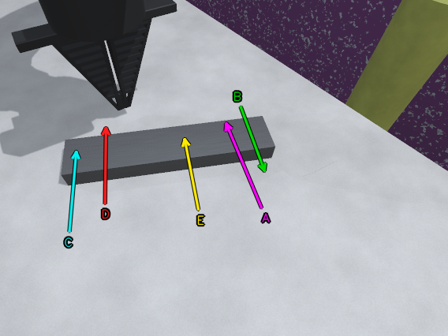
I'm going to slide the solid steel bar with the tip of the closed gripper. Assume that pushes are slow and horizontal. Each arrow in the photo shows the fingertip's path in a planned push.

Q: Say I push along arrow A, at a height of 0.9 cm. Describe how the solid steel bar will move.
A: It slides, and turns counterclockwise by about 25° (seen from above).
